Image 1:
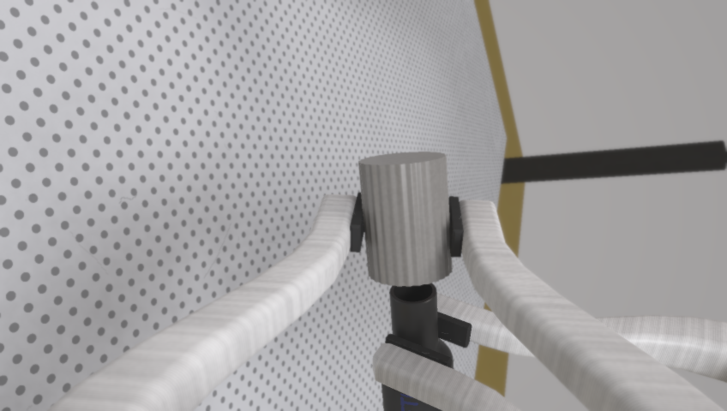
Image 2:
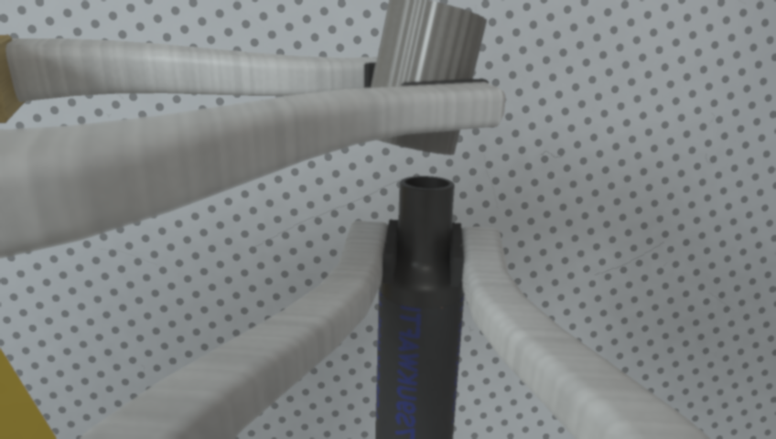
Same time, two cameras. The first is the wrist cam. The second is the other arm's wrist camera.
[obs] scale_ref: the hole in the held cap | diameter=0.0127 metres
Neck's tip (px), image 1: (413, 290)
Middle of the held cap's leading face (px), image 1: (410, 270)
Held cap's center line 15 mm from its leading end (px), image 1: (405, 203)
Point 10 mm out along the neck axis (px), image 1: (411, 252)
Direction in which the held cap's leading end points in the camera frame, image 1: [0.08, 0.97, 0.21]
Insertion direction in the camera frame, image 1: [0.08, 0.91, 0.41]
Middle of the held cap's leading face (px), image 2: (408, 143)
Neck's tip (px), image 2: (427, 182)
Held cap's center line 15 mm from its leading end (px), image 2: (425, 64)
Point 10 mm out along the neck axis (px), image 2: (429, 132)
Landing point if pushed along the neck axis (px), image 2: (406, 183)
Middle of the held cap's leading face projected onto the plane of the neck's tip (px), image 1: (411, 301)
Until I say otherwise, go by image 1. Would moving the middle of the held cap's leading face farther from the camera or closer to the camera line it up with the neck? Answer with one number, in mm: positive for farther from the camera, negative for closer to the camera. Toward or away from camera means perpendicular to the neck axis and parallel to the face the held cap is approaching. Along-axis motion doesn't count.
4.3
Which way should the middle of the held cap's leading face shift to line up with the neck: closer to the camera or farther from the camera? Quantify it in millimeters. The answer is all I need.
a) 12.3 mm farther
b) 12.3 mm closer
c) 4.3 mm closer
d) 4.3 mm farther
d
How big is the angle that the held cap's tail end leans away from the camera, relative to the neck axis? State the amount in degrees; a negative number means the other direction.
12
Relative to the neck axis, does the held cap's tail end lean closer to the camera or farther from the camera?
Farther
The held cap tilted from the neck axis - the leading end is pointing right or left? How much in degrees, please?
1° right
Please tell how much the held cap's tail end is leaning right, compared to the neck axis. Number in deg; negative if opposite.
-1
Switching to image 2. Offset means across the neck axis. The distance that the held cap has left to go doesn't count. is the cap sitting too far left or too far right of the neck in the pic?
too far left
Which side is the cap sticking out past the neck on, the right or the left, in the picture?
left
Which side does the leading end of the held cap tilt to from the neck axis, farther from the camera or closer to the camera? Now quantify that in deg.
6° closer
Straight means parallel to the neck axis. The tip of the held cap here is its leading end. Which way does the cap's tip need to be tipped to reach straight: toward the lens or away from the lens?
Away from the lens, by 6°.
